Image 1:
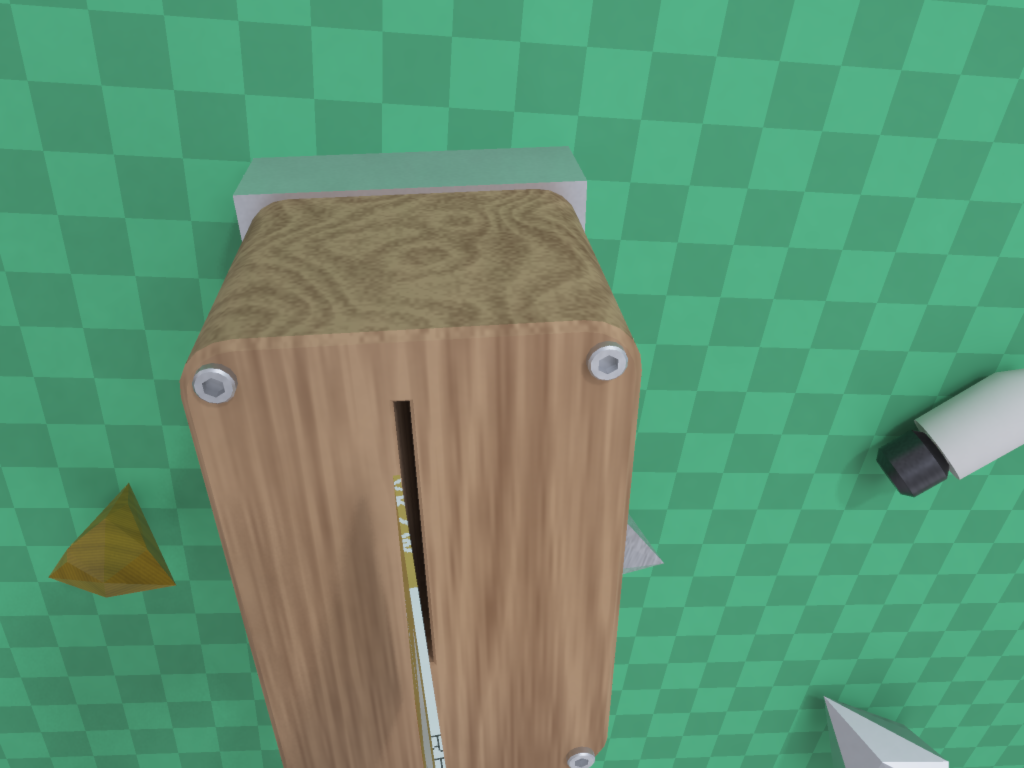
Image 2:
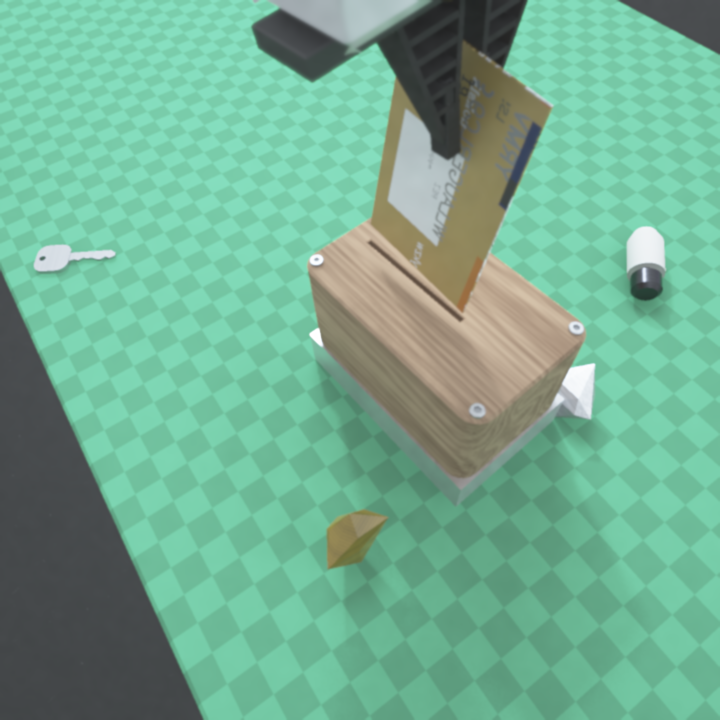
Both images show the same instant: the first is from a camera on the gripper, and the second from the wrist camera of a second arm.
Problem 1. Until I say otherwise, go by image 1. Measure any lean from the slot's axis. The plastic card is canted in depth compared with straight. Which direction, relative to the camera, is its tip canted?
Toward the camera
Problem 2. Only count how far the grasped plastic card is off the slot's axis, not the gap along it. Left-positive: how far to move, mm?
-1.0 mm
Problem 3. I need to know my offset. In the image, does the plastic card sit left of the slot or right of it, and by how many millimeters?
Left of it, 1.0 mm
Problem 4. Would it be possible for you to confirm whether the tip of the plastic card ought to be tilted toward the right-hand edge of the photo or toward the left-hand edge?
It ought to be tilted toward the right-hand edge.
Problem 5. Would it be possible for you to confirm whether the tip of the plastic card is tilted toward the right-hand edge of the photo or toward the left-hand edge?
It is tilted toward the left-hand edge.
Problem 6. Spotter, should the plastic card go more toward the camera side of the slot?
Yes
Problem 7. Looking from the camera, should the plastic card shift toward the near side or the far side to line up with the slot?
Near side
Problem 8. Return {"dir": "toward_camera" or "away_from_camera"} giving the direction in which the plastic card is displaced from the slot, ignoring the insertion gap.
{"dir": "away_from_camera"}
